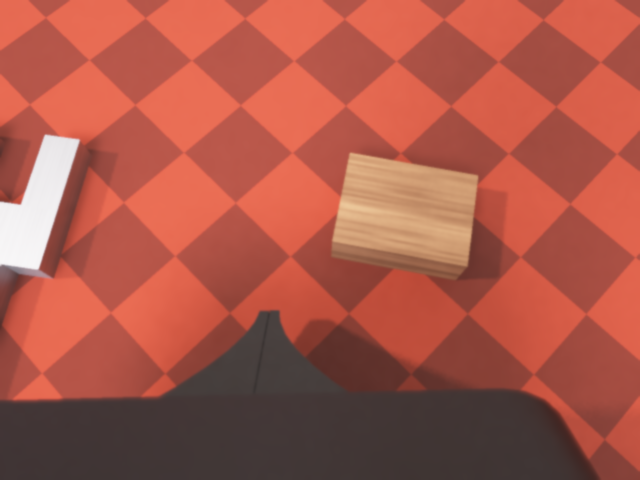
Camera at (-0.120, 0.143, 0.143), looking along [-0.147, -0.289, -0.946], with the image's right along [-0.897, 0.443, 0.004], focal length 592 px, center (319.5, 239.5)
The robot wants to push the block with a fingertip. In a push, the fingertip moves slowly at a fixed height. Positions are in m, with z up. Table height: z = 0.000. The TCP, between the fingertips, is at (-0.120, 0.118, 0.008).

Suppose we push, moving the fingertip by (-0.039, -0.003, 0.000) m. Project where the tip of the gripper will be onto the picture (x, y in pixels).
(414, 252)

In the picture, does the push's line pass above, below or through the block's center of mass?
Below it

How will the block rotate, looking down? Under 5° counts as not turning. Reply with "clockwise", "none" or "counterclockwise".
counterclockwise

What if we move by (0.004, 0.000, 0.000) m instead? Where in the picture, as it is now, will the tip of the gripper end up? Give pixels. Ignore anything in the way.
(255, 344)
